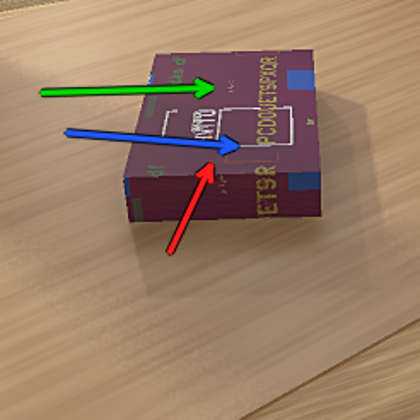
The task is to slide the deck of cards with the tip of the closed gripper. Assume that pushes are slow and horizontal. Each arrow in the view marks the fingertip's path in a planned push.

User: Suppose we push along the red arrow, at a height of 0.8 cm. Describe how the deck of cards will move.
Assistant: It slides along with almost no turn.
